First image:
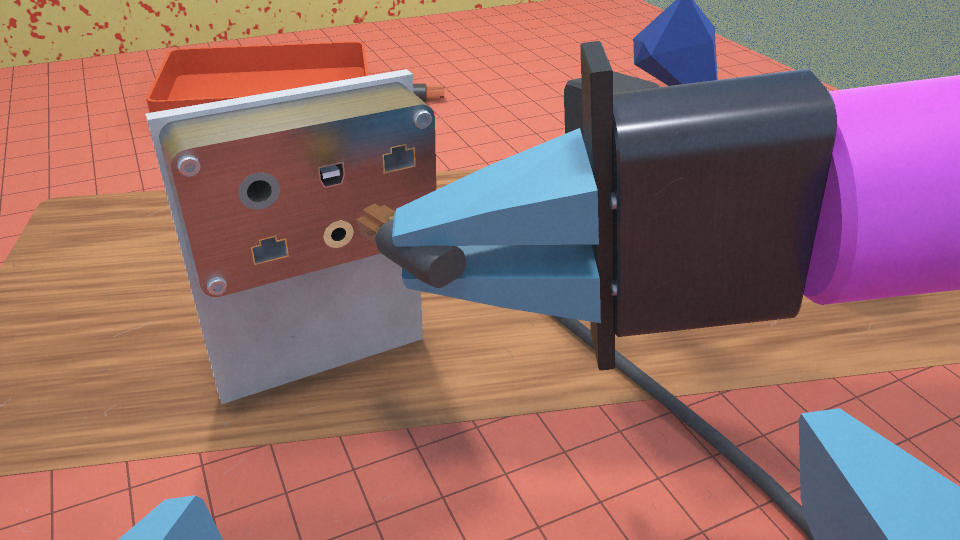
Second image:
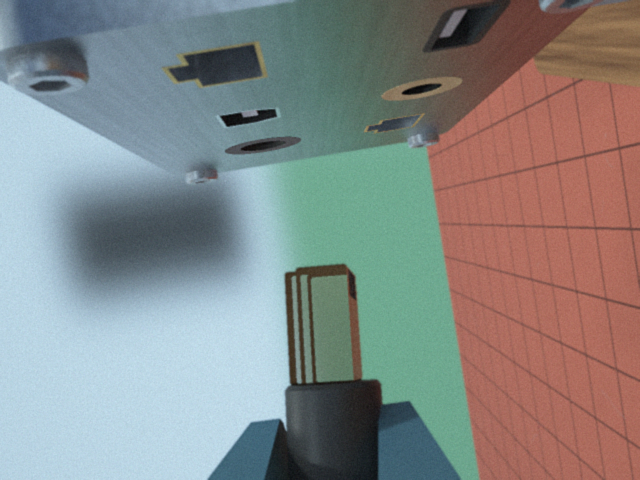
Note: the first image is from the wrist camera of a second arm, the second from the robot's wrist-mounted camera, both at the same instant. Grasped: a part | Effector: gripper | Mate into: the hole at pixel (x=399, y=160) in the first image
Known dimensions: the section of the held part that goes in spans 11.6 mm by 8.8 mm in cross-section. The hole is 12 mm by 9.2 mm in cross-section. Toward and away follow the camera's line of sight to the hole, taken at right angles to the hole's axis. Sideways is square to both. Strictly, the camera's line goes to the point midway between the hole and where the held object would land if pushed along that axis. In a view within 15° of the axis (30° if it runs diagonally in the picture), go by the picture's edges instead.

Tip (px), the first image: (372, 219)
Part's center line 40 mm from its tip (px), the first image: (437, 261)
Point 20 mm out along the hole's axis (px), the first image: (421, 183)
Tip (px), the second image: (327, 270)
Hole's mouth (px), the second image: (226, 66)
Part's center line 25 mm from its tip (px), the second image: (338, 460)
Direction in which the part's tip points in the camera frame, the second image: [-0.06, -0.98, 0.18]
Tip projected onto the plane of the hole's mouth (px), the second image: (298, 100)
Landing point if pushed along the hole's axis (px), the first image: (348, 189)
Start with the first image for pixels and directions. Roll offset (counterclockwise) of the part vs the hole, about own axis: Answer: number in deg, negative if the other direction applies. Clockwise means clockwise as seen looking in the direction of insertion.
9
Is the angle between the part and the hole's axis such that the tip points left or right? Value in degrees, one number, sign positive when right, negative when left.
-12
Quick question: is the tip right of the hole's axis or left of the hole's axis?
Left
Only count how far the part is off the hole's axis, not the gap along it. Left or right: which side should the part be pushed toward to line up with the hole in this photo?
right
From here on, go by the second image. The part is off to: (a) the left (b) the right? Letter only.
b
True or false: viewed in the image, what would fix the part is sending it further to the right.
False
